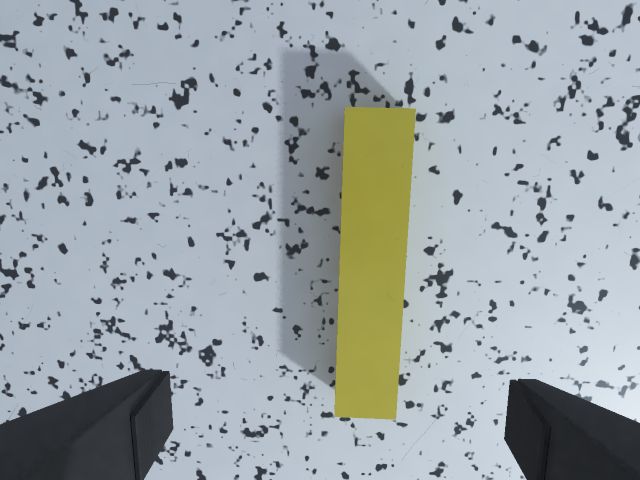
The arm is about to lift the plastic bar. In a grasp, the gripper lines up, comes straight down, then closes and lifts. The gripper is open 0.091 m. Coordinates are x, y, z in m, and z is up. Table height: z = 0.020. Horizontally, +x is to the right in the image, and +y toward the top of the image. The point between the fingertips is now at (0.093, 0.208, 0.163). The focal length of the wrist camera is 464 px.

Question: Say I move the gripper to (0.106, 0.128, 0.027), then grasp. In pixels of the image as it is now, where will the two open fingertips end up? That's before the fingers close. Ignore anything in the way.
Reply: (283, 400) and (437, 404)

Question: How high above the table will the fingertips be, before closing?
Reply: 0.007 m

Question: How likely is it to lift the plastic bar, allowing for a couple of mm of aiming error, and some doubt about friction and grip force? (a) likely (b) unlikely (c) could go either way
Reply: a

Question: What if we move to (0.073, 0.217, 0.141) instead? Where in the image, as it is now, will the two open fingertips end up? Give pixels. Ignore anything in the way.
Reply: (132, 337) and (419, 343)

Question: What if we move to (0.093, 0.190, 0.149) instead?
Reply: (191, 429) and (486, 438)

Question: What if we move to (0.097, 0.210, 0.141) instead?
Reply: (209, 359) and (497, 366)

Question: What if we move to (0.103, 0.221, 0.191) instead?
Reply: (166, 420) and (612, 433)

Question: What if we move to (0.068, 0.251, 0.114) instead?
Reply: (144, 219) and (396, 222)

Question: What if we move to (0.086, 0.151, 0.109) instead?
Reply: (211, 454) and (431, 462)

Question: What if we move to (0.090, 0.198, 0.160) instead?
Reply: (168, 429) and (490, 439)
